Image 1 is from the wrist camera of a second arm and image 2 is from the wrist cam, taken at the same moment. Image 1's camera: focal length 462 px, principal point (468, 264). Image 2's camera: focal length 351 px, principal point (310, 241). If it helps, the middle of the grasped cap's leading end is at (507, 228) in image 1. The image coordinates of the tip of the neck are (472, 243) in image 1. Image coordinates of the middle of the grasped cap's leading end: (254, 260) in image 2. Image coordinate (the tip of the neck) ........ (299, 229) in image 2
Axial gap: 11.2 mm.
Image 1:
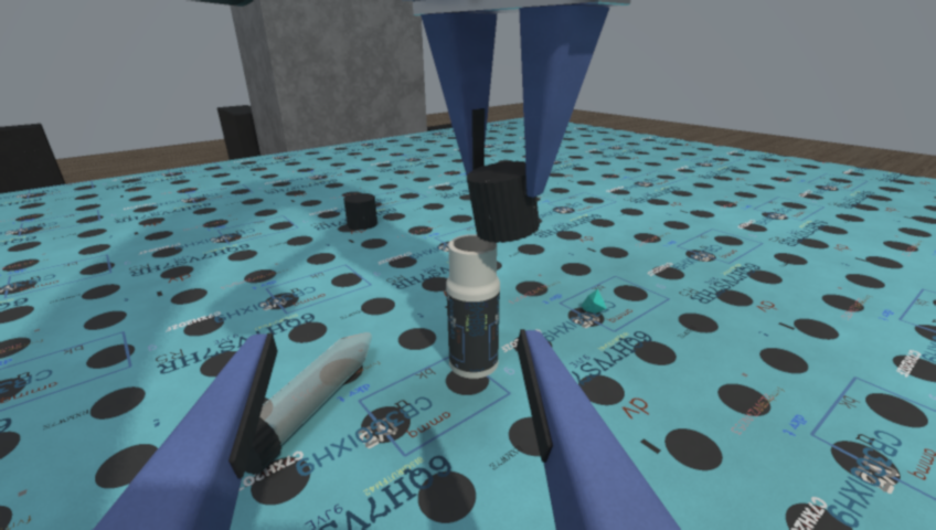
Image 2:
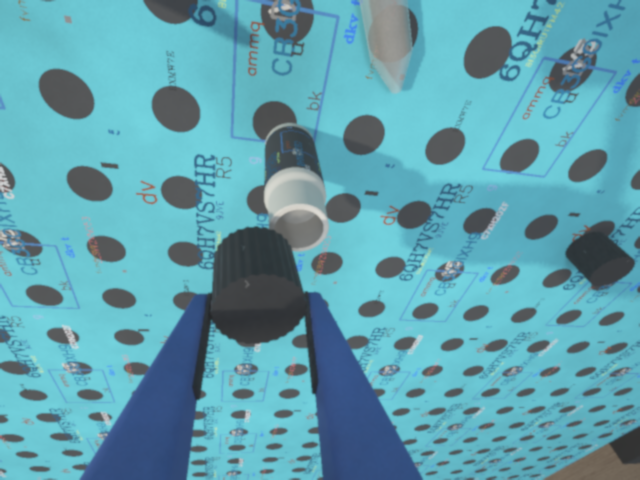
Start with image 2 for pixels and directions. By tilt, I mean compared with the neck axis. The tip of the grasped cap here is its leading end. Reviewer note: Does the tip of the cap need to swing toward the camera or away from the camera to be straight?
The tip needs to swing 7° toward the camera.
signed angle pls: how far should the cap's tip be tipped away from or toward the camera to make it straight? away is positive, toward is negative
-7°
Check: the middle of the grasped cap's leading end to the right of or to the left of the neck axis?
left
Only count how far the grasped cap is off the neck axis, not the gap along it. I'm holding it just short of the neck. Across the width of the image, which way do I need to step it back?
To the right.
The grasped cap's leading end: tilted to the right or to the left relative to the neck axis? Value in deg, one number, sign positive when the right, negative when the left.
-6
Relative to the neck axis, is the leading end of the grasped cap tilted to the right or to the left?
left
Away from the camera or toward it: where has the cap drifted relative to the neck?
Away from it
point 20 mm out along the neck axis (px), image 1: (472, 205)
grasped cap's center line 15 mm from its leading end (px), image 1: (503, 199)
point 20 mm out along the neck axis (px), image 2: (302, 264)
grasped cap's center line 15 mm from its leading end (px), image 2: (257, 284)
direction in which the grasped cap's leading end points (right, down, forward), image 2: [-0.19, -0.54, 0.82]
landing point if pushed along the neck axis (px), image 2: (255, 241)
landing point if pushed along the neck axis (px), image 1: (507, 250)
